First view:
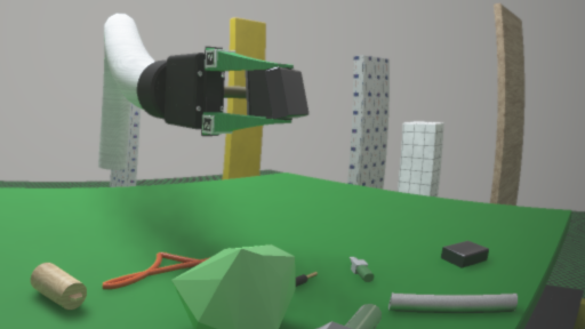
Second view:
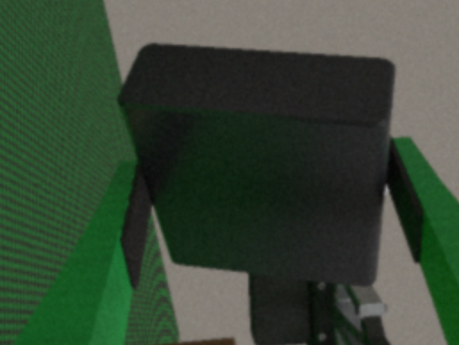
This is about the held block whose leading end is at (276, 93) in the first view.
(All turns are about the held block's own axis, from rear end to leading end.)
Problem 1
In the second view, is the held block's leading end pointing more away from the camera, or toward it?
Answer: away
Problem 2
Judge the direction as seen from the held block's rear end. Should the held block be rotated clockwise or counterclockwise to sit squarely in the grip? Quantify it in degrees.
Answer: counterclockwise, 14.5°
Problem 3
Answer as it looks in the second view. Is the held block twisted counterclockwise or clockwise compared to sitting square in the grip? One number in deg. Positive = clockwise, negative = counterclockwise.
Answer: 14.5
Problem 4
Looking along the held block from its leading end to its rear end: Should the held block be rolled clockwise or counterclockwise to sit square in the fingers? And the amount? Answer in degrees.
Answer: clockwise, 14.5°
